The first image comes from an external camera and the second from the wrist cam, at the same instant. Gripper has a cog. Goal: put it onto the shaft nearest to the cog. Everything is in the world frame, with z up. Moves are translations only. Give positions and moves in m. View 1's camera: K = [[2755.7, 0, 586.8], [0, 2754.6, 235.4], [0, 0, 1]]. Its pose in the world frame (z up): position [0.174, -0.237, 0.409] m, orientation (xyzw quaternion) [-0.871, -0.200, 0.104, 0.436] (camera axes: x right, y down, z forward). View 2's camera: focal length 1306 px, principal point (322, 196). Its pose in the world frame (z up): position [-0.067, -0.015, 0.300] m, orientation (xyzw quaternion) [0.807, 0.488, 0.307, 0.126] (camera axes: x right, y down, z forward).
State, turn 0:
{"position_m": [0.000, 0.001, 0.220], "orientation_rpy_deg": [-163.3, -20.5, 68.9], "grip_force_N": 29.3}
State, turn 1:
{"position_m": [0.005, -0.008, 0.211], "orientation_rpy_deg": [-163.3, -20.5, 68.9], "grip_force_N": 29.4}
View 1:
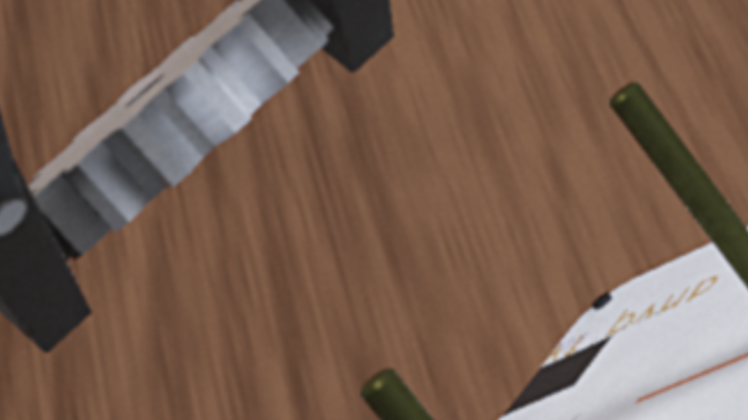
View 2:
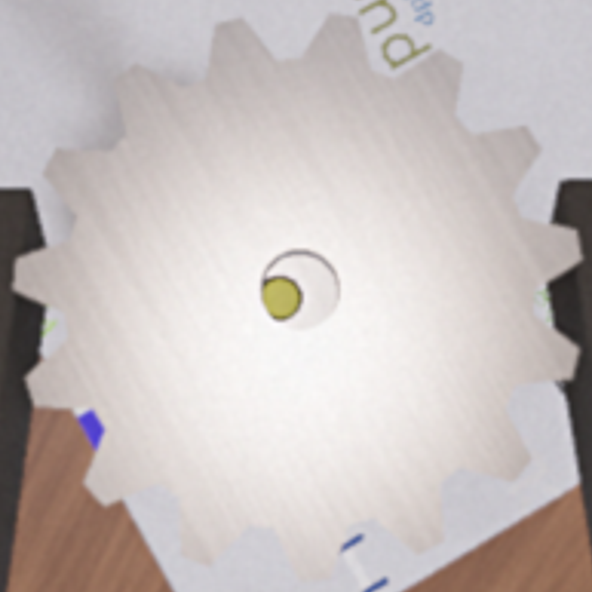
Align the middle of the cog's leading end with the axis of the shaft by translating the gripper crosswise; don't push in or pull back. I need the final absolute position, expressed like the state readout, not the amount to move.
[0.005, -0.009, 0.211]
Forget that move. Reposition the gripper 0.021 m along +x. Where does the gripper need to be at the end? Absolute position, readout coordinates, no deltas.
[0.026, -0.008, 0.211]
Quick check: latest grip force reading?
29.4 N
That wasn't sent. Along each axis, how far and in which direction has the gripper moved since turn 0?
[0.005, -0.009, -0.009]
